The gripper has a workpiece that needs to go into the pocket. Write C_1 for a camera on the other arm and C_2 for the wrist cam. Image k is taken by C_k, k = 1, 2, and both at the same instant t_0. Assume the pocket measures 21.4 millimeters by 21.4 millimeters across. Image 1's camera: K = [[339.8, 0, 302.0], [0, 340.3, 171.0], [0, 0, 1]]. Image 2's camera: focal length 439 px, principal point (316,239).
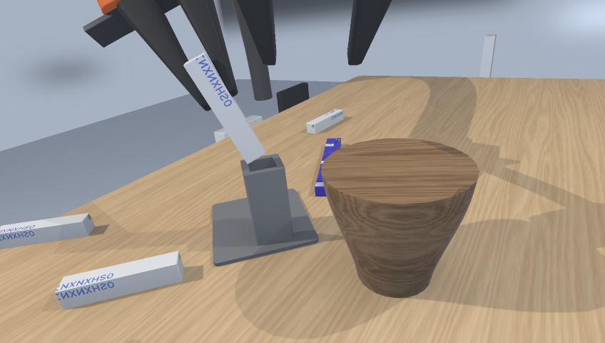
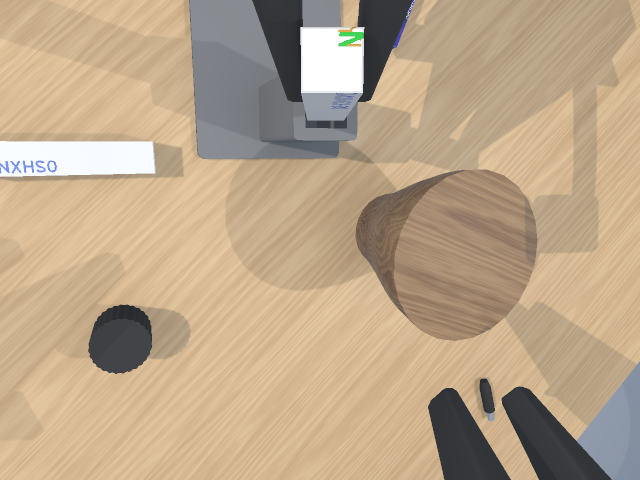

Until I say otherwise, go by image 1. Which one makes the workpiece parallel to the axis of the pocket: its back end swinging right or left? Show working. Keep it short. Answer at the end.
Tip at (255,155)
50 mm back along its center line: (221,101)
If it were straight, that would be at (245,93)
The difference has a component of 24.7 px left
At about 1.37 px/mm, that's 24.7 / 1.37 = 18.0 mm
Its back end leans asin(18.0 / 50) = 21° that way, so its tip points right
So: right
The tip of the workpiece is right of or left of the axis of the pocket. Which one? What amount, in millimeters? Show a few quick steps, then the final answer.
Tip at (255,155), pocket at (261,164)
Gap along the axis ≈ 7.7 mm
Pushed straight in, it lands at (257,164)
Its miss has a component of 4.4 px left
Scale that way ≈ 1.24 px/mm
Offset = 4.4 / 1.24 = 3.5 mm
So: 3.5 mm left
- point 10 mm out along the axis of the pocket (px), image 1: (259,152)
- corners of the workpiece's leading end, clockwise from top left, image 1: (246,157), (263,147), (265,154), (248,164)
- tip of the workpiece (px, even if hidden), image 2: (325,101)
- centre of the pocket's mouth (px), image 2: (326,104)
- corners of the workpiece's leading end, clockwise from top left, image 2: (308,83), (343,83), (342,119), (308,119)
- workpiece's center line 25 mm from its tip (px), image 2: (327,93)
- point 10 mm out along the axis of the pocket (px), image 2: (334,102)
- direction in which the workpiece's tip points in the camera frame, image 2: [0.00, -0.18, 0.98]
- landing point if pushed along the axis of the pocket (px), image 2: (319,103)
